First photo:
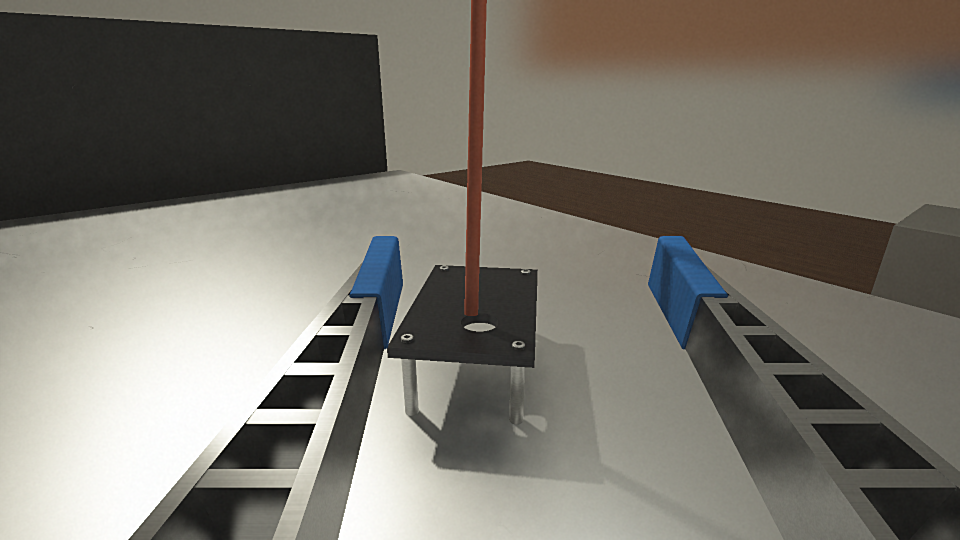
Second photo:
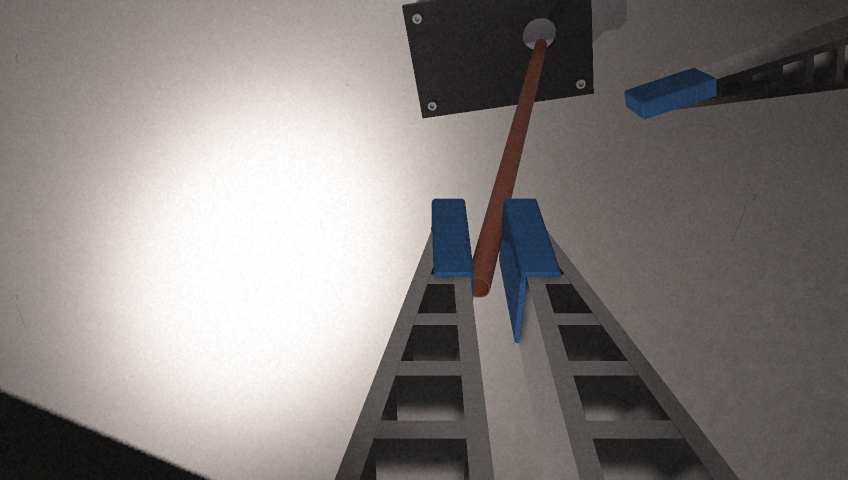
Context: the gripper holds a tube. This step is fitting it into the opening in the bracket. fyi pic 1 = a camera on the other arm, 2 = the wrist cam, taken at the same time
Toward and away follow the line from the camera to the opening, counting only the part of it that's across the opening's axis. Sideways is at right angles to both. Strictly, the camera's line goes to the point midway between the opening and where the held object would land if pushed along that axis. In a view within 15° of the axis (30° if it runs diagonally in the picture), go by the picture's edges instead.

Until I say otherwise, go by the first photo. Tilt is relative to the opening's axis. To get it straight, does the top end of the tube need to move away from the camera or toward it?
Toward

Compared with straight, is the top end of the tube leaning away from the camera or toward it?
Away

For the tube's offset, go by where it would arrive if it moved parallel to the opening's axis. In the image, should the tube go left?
No

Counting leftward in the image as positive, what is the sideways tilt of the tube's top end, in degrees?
-2°

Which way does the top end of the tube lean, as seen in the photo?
Right

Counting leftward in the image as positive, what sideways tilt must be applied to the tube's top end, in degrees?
2°
